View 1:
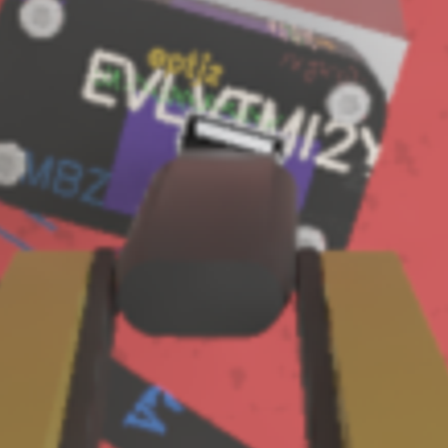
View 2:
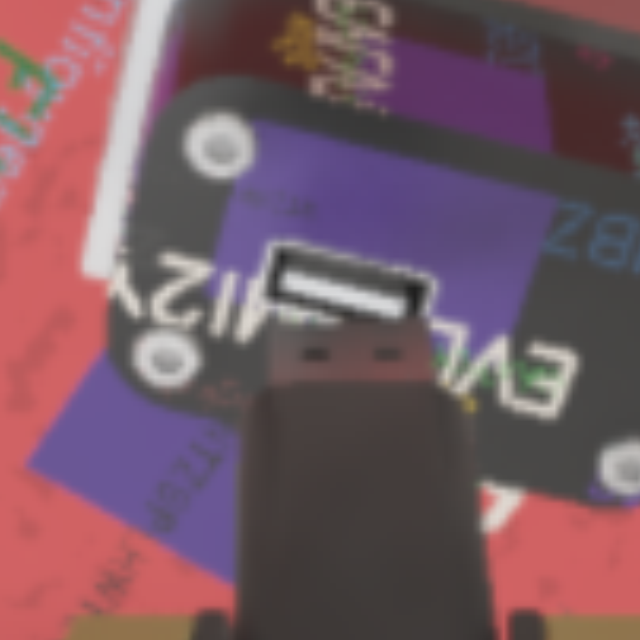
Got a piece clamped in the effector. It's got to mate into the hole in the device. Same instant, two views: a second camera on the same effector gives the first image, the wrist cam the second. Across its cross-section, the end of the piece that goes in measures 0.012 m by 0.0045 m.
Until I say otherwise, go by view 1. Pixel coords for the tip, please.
[228, 169]
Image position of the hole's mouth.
[232, 145]
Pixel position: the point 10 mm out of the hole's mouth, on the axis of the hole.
[231, 159]
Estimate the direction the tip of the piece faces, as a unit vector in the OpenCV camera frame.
[0.05, -0.30, 0.95]
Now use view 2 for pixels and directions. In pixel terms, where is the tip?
[349, 345]
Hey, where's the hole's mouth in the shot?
[346, 290]
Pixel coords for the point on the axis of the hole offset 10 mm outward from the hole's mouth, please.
[345, 356]
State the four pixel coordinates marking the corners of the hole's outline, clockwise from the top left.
[275, 241], [433, 281], [415, 337], [259, 299]
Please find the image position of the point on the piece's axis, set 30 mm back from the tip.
[362, 568]
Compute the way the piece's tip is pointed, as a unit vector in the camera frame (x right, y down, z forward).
[-0.05, -0.60, 0.80]
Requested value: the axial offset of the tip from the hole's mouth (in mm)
10.3 mm
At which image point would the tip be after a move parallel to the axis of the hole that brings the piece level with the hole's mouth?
[350, 277]
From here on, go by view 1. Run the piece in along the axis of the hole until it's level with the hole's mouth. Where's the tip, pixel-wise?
[229, 154]
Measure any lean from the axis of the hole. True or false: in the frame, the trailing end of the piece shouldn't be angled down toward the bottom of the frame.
True
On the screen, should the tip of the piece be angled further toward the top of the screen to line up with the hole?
No
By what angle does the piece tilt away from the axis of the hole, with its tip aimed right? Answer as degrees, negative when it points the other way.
2
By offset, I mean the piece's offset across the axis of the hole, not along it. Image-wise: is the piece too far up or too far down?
Too far down
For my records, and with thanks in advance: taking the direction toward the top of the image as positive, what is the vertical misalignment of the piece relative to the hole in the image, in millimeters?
-1.1 mm
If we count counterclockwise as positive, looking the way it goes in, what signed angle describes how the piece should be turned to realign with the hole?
-16°
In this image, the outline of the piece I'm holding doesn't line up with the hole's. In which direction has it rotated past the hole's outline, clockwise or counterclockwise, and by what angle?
Counterclockwise, 16°.
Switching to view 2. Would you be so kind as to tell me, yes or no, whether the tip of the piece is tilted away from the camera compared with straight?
Yes
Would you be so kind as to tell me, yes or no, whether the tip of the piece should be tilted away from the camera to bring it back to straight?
No
